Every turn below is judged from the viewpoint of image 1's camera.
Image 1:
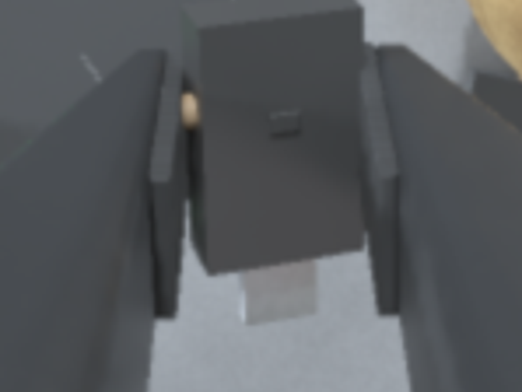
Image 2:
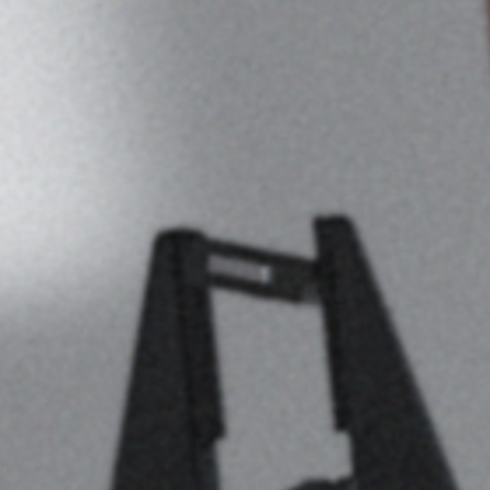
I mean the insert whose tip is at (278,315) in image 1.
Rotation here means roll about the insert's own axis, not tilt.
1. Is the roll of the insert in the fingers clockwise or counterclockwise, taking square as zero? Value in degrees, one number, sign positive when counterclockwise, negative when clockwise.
16.9
